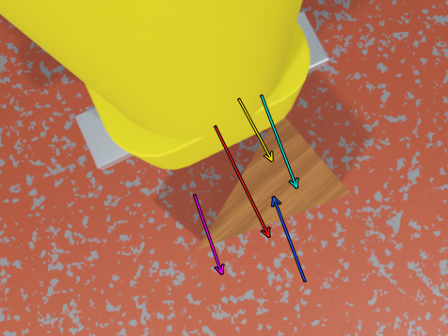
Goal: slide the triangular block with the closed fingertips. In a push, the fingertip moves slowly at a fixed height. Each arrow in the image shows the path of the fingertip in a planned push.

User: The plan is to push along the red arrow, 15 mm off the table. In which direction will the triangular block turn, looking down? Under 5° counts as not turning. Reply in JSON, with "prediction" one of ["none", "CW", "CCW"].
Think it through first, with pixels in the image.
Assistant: The push goes from (215, 126) to (268, 236).
In the image, it goes mostly down.
The center of mass is at (273, 186).
The push's line passes left of the center of mass.
Pushing down, left of the center of mass, turns it counterclockwise.
Answer: {"prediction": "CCW"}
